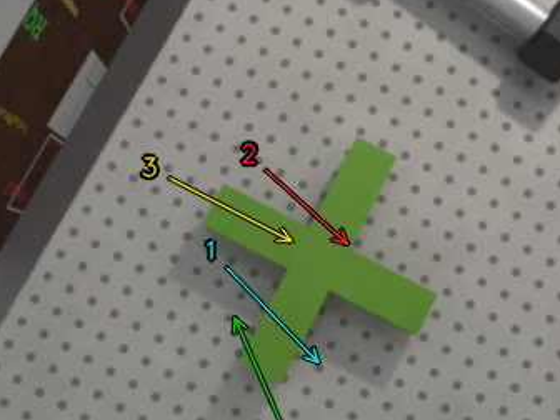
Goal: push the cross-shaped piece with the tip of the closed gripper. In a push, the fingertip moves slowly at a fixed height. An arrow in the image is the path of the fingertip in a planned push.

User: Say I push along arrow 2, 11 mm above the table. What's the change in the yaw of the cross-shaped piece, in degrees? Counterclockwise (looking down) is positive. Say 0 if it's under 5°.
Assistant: -23
